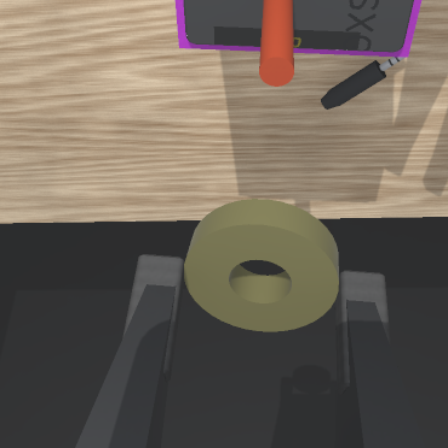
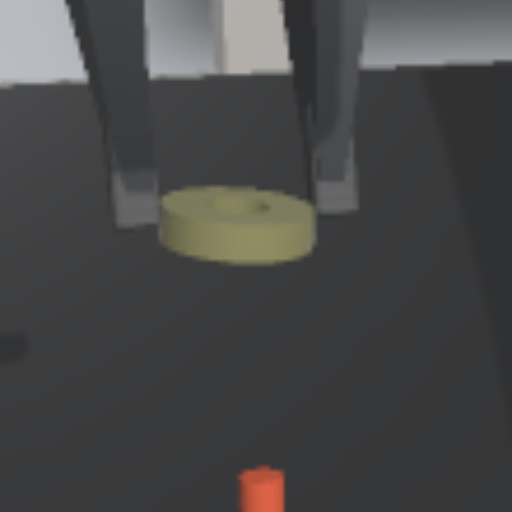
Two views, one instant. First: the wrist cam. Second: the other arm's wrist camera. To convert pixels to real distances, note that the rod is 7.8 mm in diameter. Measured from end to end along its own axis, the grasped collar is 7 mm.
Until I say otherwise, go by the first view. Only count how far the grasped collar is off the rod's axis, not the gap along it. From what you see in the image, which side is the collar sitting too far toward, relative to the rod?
The left

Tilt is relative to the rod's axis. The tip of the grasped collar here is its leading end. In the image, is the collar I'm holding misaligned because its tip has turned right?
Yes

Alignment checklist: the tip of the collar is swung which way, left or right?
right

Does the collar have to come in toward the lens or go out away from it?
in

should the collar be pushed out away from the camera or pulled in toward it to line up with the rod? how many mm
pulled in toward the camera, 14.6 mm

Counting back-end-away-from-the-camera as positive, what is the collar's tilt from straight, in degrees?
-7 degrees

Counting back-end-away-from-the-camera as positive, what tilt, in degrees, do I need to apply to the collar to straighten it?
7 degrees
